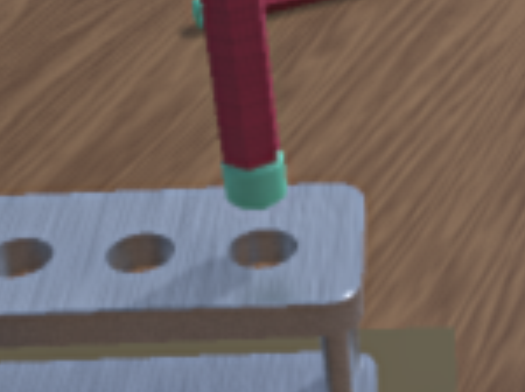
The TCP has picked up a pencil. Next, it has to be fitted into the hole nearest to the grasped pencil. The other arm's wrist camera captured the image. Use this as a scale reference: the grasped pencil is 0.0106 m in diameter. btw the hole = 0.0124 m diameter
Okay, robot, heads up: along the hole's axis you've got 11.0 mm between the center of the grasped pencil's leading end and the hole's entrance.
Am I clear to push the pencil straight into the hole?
Yes. It's lined up and straight, so push it straight in.
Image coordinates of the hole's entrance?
(262, 248)
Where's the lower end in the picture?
(257, 197)
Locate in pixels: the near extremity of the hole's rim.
(265, 268)
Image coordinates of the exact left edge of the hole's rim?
(227, 252)
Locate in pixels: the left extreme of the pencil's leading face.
(232, 200)
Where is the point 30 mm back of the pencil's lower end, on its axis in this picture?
(237, 40)
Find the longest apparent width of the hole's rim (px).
70 px
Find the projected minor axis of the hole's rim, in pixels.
39 px
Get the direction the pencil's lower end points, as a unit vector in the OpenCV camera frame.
[0.05, 0.81, 0.58]
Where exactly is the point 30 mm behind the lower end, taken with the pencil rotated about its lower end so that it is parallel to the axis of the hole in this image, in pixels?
(237, 40)
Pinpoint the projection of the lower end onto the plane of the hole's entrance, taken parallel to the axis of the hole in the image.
(263, 248)
